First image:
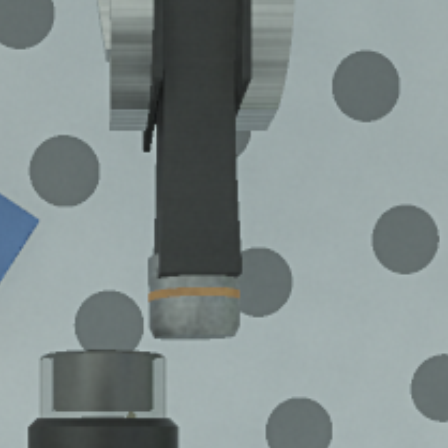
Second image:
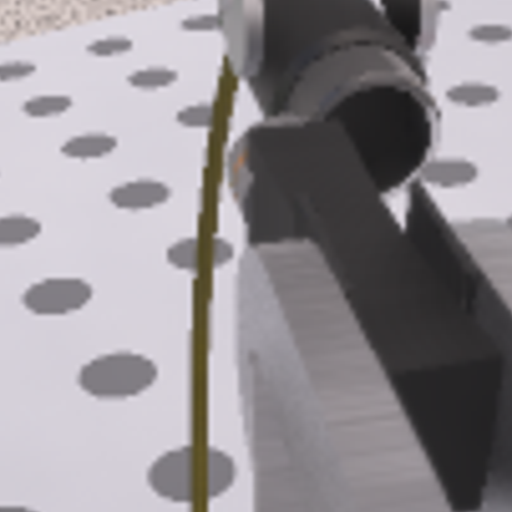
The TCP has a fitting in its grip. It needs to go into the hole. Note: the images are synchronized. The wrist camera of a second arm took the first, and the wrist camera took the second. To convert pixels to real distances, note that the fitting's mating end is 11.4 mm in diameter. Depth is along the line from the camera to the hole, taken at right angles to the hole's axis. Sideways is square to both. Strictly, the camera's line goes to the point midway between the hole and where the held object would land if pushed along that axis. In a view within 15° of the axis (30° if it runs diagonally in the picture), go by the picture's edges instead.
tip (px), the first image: (194, 337)
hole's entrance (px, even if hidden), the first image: (103, 356)
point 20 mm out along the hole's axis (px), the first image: (103, 198)
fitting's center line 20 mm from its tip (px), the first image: (193, 175)
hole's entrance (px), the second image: (374, 142)
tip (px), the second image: (276, 160)
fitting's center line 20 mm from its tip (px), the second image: (327, 252)
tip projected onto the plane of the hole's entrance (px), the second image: (271, 150)
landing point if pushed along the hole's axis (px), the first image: (194, 356)
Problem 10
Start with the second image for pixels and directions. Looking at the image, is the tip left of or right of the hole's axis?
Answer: left
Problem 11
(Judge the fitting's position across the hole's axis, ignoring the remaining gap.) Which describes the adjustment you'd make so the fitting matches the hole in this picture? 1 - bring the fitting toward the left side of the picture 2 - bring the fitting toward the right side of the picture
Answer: 2
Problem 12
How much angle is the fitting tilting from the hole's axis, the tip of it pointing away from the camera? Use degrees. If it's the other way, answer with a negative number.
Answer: +2.4
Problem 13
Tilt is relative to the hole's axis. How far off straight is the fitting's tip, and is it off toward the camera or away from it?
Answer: 2.4°, away from the camera
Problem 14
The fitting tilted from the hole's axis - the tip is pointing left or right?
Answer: left
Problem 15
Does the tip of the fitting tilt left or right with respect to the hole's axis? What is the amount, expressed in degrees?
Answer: left, 2.1°
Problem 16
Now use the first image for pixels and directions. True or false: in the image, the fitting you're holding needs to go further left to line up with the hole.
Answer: True
